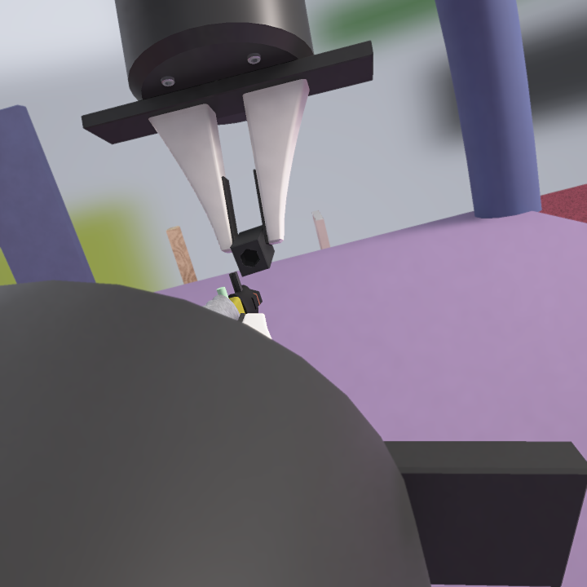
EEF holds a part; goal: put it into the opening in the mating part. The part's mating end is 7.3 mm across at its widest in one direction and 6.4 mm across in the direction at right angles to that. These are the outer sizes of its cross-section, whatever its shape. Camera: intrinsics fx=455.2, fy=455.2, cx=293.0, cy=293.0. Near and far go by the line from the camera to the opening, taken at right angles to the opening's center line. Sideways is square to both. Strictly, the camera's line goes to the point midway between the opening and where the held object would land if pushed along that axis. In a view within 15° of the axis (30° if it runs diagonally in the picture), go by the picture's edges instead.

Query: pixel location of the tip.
[252, 298]
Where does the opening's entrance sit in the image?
[249, 258]
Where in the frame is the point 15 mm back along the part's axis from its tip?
[240, 310]
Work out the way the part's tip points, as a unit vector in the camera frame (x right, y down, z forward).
[0.16, -0.24, 0.96]
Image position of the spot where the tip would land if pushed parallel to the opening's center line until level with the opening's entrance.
[261, 273]
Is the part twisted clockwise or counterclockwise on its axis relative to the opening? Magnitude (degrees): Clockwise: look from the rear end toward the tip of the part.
Clockwise, 1.1°
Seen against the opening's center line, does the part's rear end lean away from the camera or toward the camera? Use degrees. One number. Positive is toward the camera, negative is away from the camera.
4.4
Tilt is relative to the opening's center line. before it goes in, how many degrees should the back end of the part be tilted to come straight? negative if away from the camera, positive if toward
-4.4°
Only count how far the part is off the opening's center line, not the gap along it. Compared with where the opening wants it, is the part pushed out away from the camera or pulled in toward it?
Pushed out
